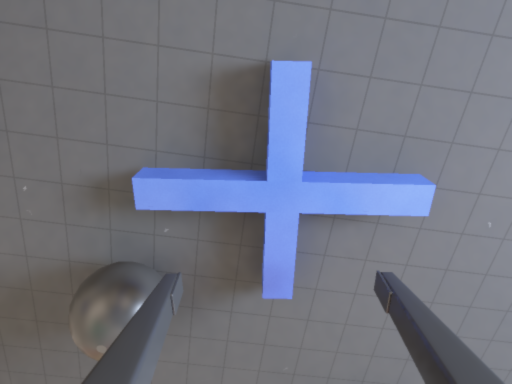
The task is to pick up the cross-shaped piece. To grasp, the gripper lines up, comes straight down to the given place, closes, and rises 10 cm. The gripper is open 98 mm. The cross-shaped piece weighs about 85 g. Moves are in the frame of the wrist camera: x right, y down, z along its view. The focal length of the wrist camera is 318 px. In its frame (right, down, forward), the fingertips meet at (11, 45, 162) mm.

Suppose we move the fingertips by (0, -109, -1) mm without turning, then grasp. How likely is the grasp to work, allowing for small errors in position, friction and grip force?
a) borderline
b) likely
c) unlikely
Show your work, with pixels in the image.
Open fingertips: (181, 66) and (375, 64)
Their height above the table: 4 mm
Way in: clear.
The fingers overlap it by 14 mm from their tips.
Width at the pads: 18 mm
Once gripped, the pads press on it head-on.
Weight: about 85 g
Center of mass: (282, 191), 66 mm horizontally from the middle of where it's gripped
The pads can hold that.
Answer: b
